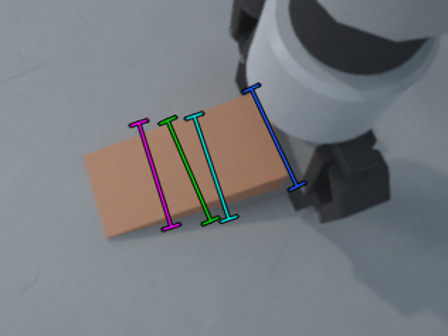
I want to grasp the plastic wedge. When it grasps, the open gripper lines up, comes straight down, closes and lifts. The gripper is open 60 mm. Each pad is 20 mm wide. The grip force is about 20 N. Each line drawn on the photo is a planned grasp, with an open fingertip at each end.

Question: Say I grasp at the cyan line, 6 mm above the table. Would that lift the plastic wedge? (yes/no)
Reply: yes
